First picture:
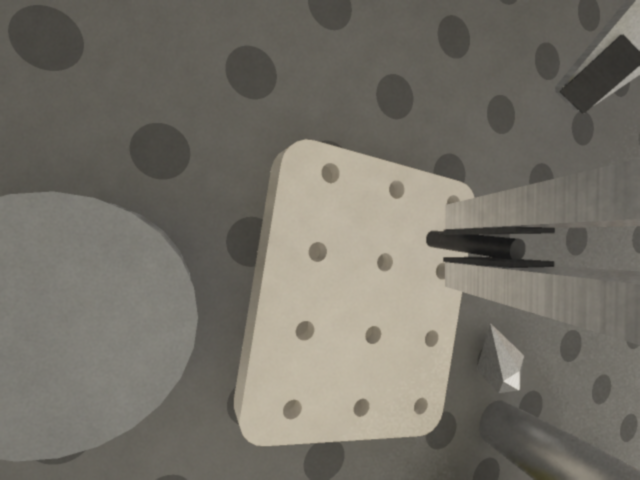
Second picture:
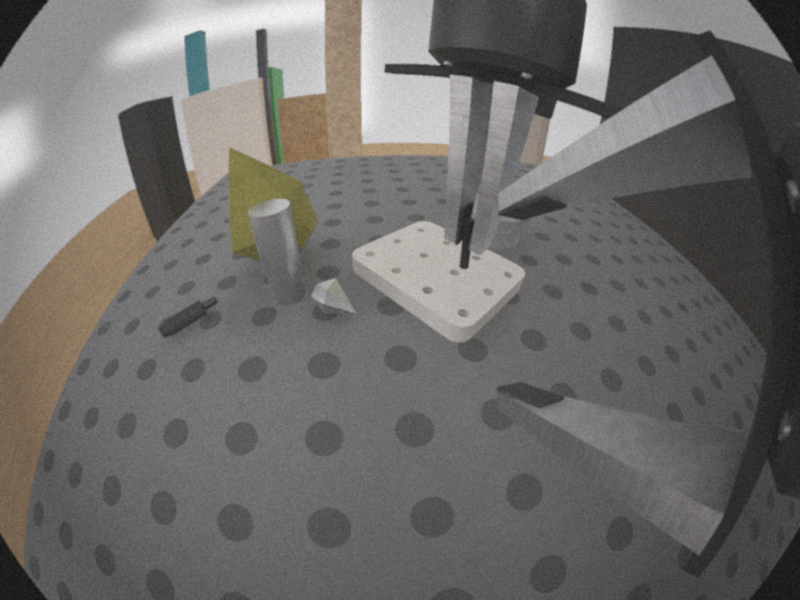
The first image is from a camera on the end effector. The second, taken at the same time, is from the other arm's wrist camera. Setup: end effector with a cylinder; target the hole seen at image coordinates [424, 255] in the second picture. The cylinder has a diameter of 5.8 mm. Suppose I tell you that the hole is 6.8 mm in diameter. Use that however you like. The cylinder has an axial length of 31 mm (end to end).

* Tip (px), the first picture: (432, 238)
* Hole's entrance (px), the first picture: (373, 335)
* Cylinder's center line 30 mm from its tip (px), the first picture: (513, 249)
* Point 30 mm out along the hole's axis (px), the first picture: (427, 365)
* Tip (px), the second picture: (463, 266)
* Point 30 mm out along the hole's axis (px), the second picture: (427, 217)
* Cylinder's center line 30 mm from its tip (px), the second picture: (469, 221)
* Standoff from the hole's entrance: 14.1 mm
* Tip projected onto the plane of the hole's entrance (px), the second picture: (460, 284)
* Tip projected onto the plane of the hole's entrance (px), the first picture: (407, 237)
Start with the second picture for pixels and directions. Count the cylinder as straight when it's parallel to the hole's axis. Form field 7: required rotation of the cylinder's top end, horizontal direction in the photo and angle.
Right, 3°
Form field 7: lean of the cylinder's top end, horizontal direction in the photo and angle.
Left, 3°
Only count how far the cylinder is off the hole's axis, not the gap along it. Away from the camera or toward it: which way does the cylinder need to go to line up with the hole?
away
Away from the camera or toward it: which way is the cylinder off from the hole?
toward
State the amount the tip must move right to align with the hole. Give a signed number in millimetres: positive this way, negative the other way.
-26.8
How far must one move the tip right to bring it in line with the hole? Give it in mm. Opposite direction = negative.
-26.8
